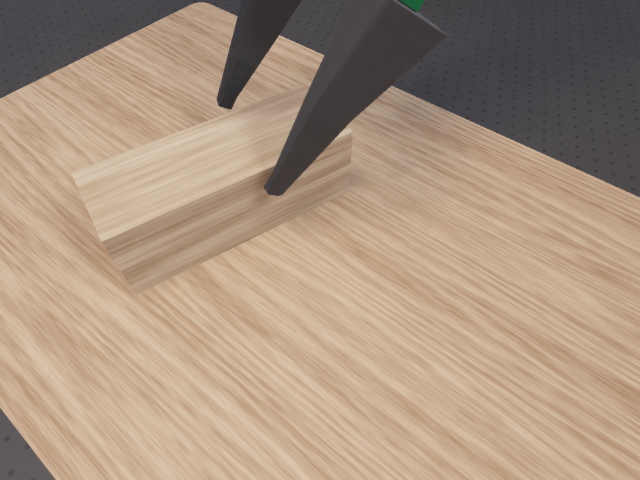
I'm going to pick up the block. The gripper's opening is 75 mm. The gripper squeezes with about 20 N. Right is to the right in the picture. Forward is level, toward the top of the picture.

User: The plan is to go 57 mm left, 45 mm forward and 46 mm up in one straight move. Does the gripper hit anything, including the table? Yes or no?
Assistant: Yes
